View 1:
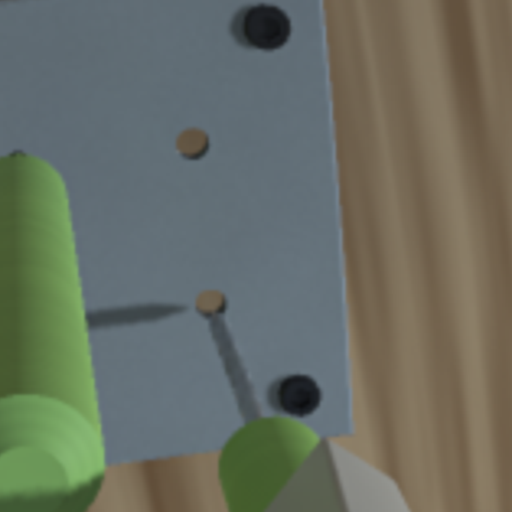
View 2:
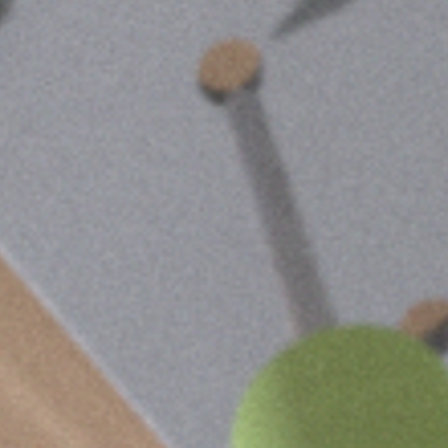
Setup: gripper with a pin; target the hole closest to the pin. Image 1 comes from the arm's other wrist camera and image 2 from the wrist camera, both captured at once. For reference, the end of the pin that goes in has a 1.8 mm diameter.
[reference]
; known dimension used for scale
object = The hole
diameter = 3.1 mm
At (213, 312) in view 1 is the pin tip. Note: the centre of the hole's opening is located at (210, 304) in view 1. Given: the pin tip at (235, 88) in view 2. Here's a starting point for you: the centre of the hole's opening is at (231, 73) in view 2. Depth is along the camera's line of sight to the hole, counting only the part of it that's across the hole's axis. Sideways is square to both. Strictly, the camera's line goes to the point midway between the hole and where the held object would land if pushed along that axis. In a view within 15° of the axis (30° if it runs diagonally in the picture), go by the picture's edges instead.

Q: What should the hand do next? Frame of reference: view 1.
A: It's lined up and straight, so slide it straight in.
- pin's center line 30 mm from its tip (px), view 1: (263, 443)
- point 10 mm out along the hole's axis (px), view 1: (224, 340)
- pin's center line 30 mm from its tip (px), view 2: (331, 382)
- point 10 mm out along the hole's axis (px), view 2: (259, 156)
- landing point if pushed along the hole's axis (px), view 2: (229, 71)
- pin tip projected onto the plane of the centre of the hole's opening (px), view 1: (211, 305)
